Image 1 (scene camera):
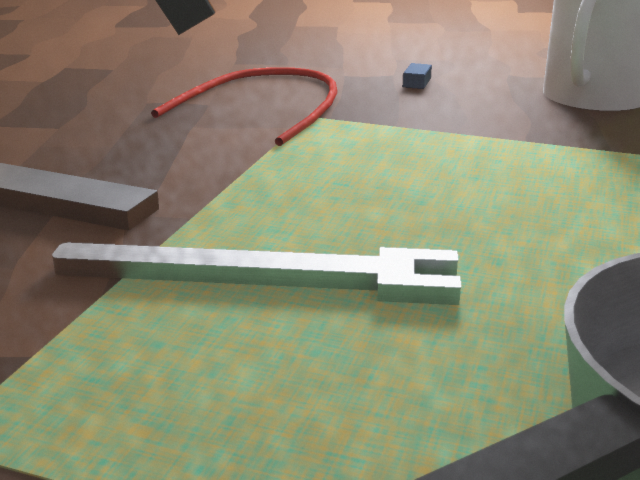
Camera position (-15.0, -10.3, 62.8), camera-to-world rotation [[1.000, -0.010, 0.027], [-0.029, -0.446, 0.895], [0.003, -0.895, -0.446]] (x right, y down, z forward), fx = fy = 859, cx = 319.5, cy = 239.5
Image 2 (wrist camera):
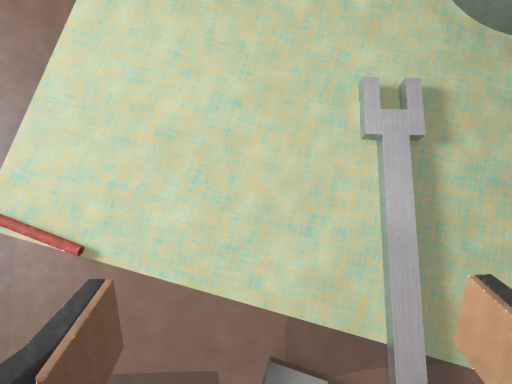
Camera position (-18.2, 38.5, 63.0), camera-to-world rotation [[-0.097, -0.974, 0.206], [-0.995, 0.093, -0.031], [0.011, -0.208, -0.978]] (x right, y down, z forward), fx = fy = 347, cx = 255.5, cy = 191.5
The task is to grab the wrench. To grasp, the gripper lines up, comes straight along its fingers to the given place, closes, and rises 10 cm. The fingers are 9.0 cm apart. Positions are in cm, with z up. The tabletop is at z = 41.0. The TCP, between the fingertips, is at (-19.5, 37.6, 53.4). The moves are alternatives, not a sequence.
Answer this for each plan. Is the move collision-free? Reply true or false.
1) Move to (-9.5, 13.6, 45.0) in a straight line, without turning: false
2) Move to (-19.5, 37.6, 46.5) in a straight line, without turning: true
